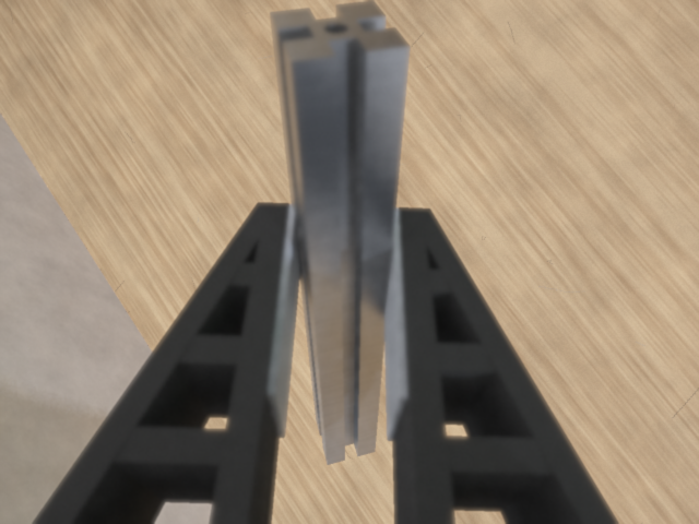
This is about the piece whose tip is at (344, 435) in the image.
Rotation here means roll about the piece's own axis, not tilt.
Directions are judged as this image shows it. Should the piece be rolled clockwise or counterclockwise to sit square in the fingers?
Clockwise
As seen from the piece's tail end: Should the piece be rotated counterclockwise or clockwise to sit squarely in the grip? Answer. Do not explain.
Clockwise
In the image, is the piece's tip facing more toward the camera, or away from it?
Away
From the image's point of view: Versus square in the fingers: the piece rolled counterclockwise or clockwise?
Counterclockwise
